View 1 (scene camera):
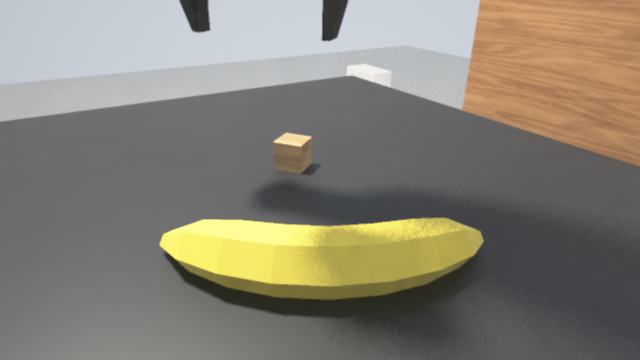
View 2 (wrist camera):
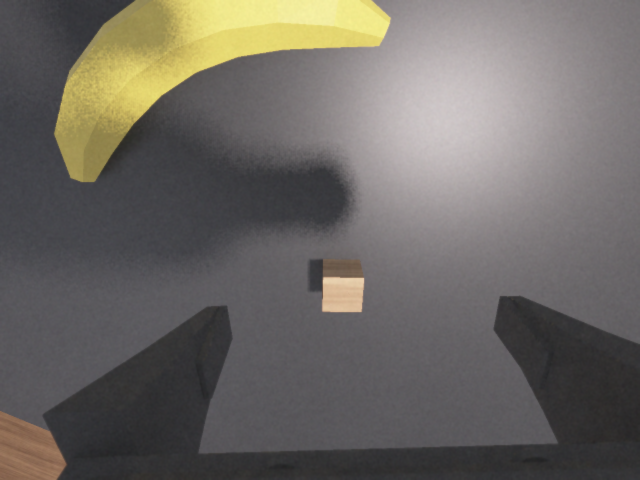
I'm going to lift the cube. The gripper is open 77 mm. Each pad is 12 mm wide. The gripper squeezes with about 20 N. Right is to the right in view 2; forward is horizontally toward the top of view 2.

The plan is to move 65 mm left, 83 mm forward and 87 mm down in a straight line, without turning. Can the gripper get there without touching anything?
No
